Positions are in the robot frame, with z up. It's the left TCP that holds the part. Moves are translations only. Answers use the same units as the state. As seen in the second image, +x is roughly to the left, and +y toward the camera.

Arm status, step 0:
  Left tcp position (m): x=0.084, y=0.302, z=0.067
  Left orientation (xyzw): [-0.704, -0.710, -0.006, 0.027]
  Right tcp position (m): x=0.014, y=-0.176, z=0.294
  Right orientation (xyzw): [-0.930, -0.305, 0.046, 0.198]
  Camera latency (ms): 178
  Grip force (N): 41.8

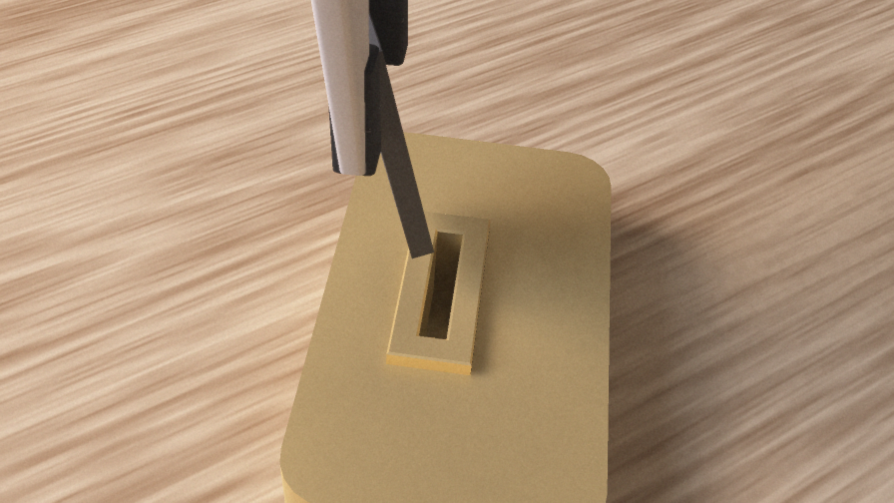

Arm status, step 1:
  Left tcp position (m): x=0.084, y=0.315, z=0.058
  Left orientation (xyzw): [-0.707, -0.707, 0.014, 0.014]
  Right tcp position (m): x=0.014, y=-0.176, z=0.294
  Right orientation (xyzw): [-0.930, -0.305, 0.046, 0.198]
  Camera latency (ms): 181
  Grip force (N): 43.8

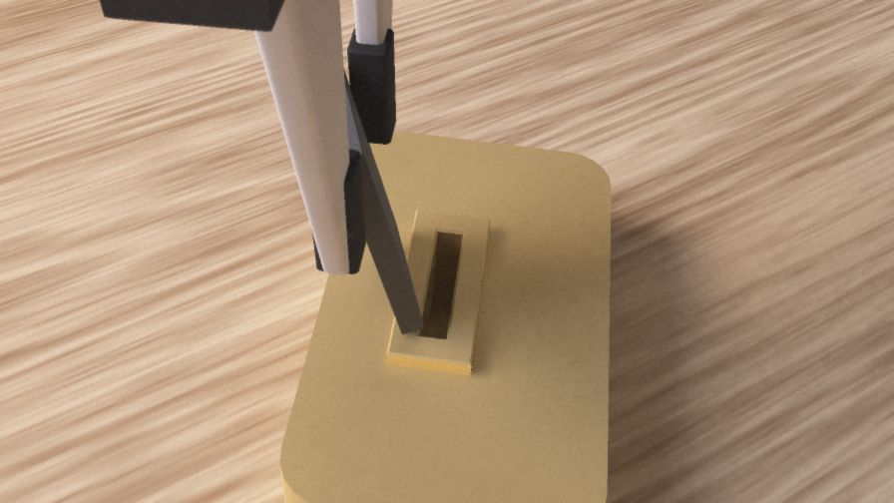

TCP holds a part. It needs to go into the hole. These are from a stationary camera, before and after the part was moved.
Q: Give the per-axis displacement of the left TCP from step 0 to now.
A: x=0.000, y=0.013, z=-0.009
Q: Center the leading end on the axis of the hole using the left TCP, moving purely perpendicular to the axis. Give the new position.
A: x=0.075, y=0.314, z=0.058
